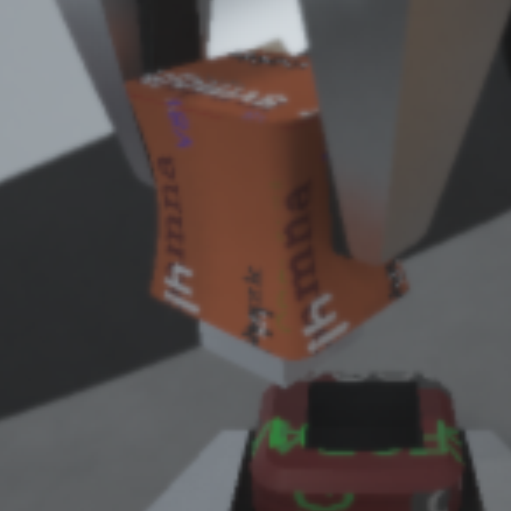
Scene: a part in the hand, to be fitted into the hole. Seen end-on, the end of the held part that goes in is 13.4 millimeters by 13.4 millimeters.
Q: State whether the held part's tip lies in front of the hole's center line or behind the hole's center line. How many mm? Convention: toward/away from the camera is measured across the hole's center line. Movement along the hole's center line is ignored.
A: 1.0 mm behind
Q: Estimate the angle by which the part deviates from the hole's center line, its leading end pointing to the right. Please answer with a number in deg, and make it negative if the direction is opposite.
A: 2.1
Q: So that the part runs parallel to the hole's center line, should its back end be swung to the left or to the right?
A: right
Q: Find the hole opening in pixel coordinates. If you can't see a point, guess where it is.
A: x=363, y=414
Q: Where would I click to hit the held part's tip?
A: x=283, y=344
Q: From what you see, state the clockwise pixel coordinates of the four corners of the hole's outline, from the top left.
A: x=309, y=381, x=417, y=381, x=425, y=450, x=303, y=450
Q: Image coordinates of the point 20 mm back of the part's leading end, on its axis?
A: x=269, y=189
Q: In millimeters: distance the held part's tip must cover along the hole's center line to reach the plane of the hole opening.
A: 10.1 mm
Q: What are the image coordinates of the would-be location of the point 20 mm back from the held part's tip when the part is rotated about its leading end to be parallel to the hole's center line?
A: x=276, y=189
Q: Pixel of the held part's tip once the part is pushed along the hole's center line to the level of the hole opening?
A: x=286, y=411
